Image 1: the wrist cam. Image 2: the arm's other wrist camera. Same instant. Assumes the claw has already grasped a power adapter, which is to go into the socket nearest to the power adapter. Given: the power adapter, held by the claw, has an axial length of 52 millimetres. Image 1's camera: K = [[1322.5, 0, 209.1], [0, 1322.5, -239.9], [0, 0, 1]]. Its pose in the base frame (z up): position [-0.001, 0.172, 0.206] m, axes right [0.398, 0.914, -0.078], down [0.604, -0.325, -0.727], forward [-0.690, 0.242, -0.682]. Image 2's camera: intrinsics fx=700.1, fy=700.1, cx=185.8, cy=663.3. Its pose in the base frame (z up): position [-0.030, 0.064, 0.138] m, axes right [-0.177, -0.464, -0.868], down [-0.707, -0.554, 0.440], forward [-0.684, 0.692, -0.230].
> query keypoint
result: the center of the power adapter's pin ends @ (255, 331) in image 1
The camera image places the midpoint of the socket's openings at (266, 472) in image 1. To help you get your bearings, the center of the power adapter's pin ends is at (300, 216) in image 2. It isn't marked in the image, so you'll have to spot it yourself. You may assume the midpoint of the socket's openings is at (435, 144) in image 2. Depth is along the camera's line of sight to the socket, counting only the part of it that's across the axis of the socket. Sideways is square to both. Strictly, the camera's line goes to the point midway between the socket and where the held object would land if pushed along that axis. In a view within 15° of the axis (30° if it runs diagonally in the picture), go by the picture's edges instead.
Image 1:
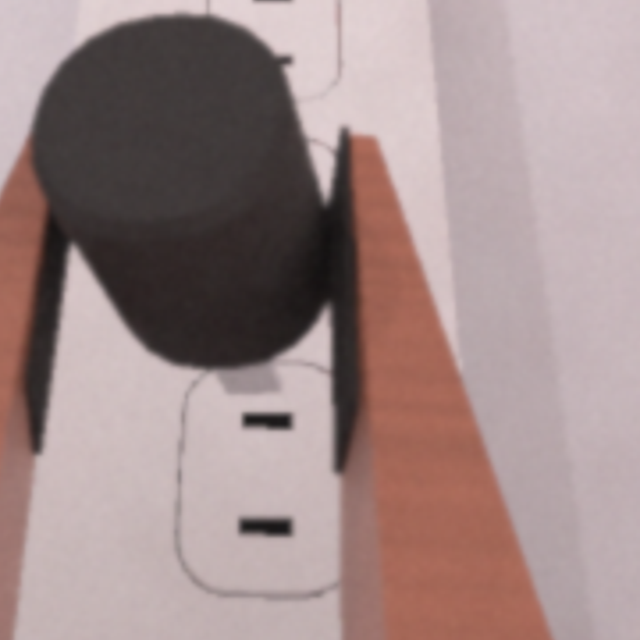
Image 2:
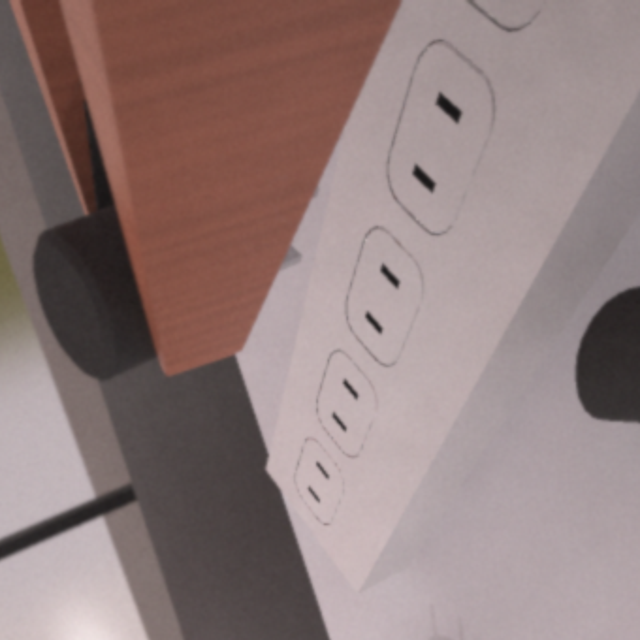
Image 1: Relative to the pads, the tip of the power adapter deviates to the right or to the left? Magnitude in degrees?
Right, 13 degrees
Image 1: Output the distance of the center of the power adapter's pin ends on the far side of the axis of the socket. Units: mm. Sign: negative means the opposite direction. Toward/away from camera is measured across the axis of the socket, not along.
5.2
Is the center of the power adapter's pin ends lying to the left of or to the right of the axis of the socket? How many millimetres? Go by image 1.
Right, 0.9 mm
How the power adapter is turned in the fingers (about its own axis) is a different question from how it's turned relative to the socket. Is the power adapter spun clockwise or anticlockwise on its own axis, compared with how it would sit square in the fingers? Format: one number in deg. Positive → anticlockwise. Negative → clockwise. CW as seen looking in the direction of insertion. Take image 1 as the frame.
1
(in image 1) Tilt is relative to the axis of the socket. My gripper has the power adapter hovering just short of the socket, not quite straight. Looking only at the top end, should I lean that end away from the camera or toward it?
Away from the camera.
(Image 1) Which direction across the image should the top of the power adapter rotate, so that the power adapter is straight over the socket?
Right
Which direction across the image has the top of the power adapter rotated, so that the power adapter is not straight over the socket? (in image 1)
Left
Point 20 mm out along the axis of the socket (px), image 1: (258, 411)
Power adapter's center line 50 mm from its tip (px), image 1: (160, 121)
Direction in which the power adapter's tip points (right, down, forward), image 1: [0.20, 0.68, 0.71]
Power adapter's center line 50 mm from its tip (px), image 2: (76, 309)
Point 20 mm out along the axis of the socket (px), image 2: (351, 173)
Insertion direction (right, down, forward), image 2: [0.87, -0.44, 0.23]
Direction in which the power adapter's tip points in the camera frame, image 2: [0.80, -0.51, 0.31]
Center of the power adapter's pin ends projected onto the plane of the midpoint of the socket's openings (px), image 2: (425, 172)
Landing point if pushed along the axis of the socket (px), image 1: (267, 429)
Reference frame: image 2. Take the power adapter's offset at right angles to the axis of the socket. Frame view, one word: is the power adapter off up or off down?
down
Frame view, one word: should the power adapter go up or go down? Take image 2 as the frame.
up
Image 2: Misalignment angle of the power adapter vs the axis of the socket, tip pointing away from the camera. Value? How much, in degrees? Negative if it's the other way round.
7
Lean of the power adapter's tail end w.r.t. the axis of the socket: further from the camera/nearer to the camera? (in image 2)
Nearer
